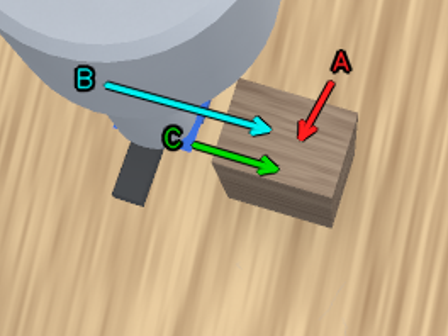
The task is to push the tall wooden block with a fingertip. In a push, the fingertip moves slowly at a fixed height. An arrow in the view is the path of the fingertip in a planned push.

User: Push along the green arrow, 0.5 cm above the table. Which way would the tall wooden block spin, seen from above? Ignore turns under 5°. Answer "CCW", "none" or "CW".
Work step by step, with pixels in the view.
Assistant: The push goes from [194, 145] to [275, 169].
In the view, it goes mostly right.
The center of mass is at [288, 158]. Projected to the push's height, it's at [291, 173].
The push's line passes through the center of mass.
Pushing right, through the center of mass, slides it with almost no turn.
Answer: none
